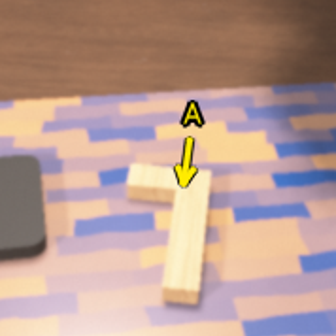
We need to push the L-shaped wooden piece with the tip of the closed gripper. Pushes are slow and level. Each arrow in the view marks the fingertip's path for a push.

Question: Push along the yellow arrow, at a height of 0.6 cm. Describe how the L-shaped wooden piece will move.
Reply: It slides along with almost no turn.

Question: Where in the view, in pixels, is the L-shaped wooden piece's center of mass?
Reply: (179, 219)

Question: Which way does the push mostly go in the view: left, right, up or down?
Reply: down
